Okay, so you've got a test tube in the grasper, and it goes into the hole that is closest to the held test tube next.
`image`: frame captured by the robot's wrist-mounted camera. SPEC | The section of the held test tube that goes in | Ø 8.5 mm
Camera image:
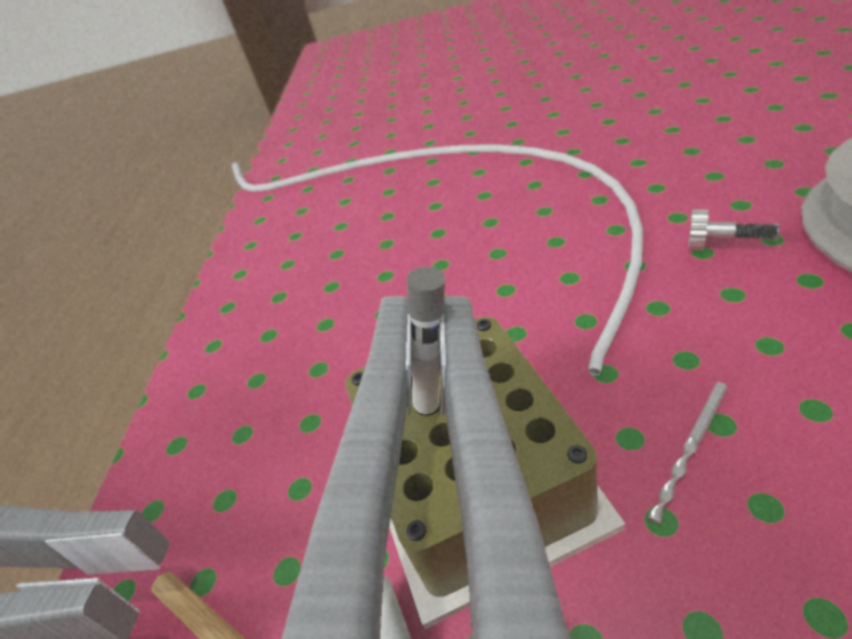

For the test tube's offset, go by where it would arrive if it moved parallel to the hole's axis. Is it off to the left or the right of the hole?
left
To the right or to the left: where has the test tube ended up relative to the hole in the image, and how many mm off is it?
To the left, 0.8 mm
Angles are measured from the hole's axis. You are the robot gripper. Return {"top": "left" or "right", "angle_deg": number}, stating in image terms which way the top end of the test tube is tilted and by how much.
{"top": "right", "angle_deg": 12}
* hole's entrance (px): [428, 404]
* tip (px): [426, 404]
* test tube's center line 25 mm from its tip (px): [426, 351]
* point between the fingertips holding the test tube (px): [426, 322]
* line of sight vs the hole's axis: 40°
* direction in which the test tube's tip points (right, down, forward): [0.00, 0.74, 0.67]
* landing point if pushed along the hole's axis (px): [428, 410]
